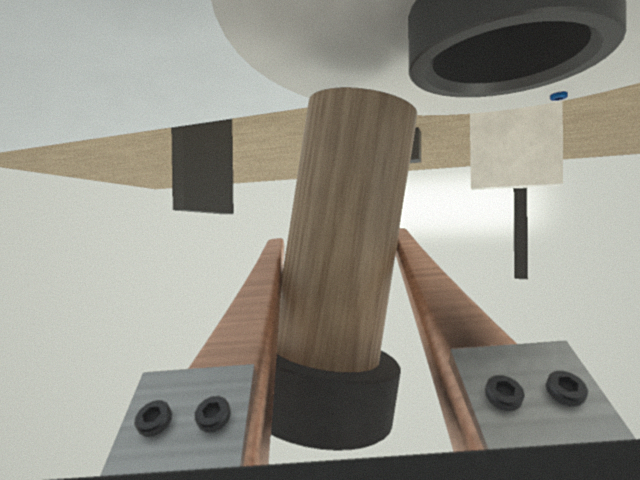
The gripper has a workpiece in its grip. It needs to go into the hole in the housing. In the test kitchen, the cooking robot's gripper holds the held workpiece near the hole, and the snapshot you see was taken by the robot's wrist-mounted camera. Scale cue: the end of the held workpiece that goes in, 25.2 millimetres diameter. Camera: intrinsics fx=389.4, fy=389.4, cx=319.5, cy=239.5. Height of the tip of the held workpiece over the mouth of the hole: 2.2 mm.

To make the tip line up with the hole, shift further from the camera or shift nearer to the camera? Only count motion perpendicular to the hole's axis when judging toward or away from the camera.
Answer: nearer
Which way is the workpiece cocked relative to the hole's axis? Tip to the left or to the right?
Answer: right
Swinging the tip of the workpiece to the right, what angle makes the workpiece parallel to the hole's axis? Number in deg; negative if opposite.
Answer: -9
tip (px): [362, 109]
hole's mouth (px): [505, 64]
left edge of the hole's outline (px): [432, 73]
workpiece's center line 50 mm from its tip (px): [329, 322]
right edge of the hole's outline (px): [586, 54]
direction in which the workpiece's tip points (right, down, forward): [0.15, -0.99, -0.01]
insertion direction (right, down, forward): [-0.01, -1.00, -0.01]
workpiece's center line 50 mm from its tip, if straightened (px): [364, 324]
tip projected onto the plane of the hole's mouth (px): [362, 99]
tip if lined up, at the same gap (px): [505, 76]
